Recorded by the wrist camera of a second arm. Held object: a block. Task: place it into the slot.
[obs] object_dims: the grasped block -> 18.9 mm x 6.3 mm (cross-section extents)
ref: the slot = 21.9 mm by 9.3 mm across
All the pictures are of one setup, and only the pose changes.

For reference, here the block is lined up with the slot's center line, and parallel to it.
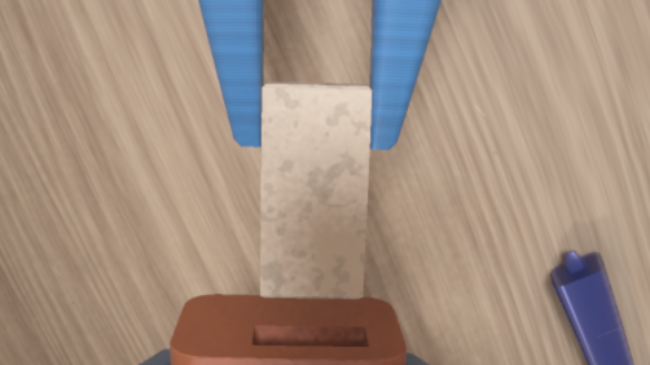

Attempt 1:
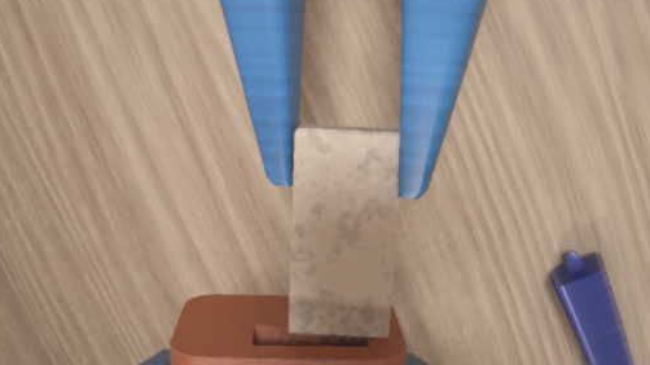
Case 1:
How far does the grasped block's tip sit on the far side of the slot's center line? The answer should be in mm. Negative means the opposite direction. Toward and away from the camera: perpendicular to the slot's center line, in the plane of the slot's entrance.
0
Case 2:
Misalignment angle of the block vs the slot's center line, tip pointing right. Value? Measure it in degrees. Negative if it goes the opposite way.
-0.8
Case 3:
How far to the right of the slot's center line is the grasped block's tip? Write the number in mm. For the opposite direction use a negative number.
5
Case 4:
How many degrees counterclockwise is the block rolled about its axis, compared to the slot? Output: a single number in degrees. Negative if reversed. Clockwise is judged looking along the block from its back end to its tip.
-4.0
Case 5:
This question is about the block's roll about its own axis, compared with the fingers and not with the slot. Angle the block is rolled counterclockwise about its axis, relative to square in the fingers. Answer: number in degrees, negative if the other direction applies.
16.1
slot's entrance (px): [310, 336]

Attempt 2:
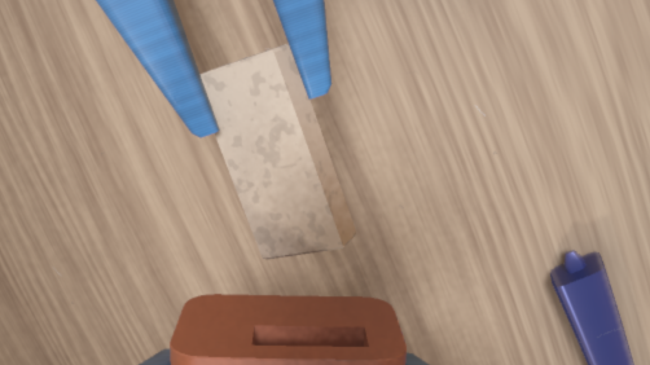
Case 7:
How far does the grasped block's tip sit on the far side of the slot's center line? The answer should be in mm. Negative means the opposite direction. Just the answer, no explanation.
9
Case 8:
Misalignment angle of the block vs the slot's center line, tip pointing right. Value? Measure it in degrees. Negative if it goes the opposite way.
20.6
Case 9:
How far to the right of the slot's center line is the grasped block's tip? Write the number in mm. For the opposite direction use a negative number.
-1
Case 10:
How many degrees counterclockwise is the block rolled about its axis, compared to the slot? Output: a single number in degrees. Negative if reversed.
-29.8
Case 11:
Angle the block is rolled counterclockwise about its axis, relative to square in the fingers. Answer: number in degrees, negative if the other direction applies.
-28.2
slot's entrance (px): [310, 336]

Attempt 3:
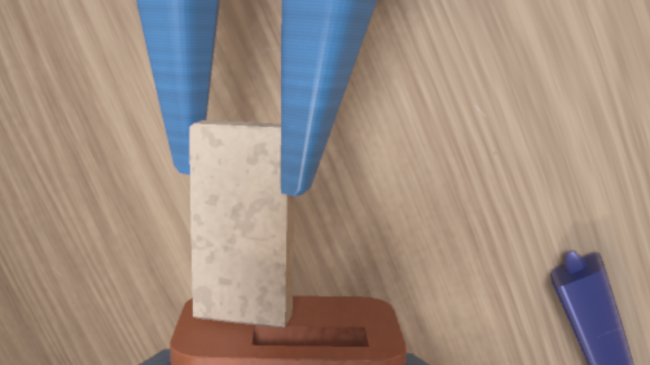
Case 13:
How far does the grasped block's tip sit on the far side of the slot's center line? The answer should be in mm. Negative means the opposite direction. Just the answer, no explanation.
7
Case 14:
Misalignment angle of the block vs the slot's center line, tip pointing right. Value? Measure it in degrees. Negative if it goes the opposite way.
0.0
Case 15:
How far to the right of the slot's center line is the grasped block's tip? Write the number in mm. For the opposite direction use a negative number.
-13
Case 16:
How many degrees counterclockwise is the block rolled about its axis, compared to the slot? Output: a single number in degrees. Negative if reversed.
-12.8
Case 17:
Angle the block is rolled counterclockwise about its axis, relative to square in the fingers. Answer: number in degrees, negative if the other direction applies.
17.3
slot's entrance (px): [310, 336]

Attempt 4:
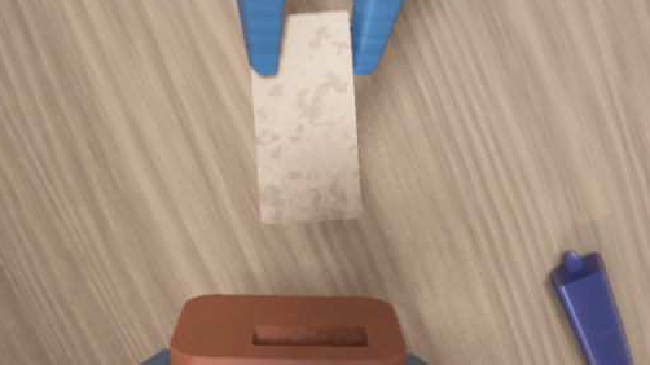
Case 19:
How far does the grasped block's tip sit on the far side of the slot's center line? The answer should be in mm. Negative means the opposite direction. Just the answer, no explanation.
5
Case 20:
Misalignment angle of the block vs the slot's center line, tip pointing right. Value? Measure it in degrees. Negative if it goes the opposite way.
5.2
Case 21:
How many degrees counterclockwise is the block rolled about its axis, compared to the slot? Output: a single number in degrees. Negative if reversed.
-6.6
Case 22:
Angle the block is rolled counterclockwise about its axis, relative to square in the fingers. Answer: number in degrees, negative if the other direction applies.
-28.5
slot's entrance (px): [310, 336]

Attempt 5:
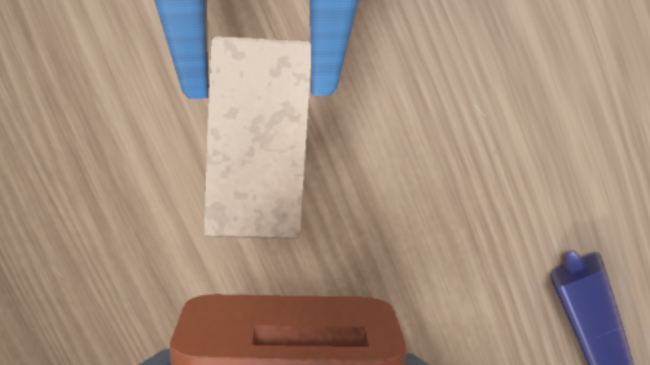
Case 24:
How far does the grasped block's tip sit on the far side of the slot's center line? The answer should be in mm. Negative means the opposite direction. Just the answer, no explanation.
13
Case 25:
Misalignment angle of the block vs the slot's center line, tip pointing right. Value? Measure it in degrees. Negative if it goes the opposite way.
-2.3
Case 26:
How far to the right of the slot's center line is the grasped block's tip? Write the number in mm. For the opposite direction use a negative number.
-12
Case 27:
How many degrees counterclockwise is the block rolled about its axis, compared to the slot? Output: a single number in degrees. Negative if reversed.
6.7
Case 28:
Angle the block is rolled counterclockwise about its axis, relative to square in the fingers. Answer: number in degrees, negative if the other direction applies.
6.7
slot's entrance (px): [310, 336]

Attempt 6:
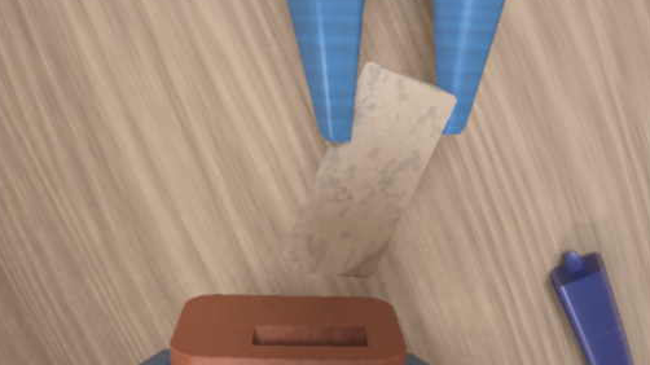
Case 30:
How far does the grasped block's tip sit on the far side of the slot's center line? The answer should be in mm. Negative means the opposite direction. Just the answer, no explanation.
3
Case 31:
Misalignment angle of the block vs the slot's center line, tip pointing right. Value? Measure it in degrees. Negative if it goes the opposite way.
-21.8
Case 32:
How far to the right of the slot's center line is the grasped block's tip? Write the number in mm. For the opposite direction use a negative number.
3
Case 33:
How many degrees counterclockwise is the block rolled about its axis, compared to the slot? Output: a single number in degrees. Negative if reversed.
36.2
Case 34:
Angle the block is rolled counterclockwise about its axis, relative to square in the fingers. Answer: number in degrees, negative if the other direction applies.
3.9
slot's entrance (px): [310, 336]

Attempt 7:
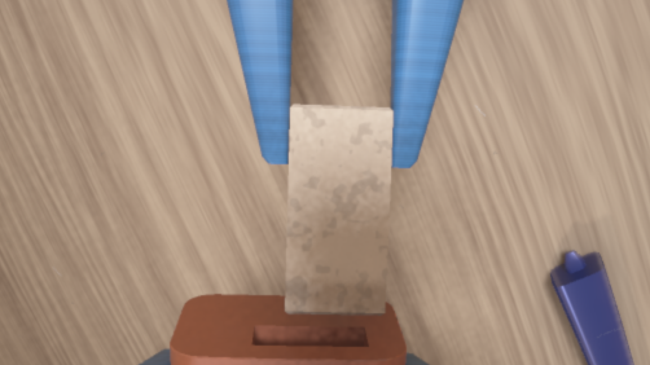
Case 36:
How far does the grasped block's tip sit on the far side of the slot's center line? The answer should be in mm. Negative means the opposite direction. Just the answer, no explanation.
2
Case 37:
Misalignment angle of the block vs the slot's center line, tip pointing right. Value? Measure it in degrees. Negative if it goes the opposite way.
-0.1
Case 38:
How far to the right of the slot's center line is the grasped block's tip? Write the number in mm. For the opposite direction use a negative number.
4
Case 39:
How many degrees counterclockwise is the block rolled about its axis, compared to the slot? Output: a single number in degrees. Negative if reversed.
0.0
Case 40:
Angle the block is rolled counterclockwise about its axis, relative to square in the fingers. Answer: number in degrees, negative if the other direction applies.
0.0
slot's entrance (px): [310, 336]
